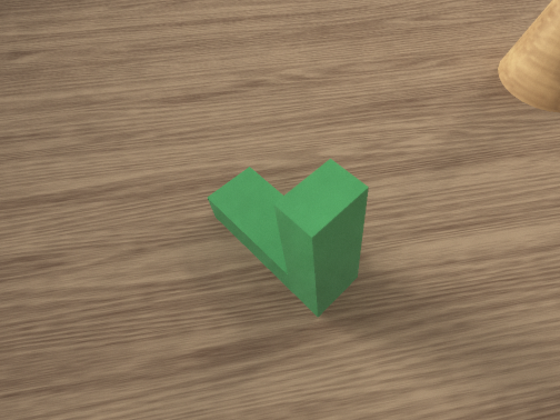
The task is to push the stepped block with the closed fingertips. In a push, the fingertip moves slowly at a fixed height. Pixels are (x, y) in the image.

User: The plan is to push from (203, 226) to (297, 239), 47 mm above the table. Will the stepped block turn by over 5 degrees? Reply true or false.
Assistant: true
